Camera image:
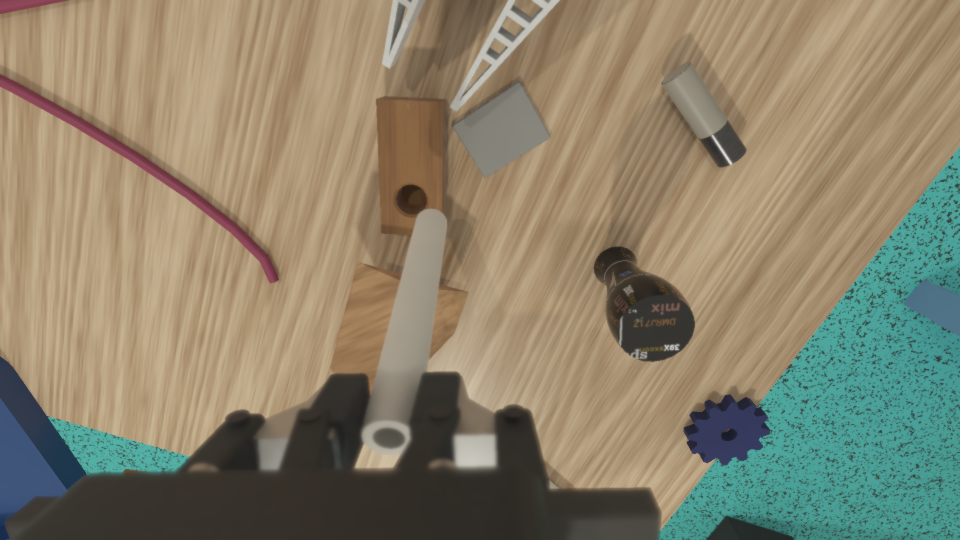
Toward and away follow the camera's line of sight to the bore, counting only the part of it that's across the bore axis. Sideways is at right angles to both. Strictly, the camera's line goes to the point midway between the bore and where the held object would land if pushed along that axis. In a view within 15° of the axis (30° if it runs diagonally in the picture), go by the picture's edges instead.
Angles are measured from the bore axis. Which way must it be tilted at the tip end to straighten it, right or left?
right

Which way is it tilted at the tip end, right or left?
left

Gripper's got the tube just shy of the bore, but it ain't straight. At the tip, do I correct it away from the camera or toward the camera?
Away

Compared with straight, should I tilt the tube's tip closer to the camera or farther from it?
Farther from the camera.

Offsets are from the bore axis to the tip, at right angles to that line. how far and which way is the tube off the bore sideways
12 mm right
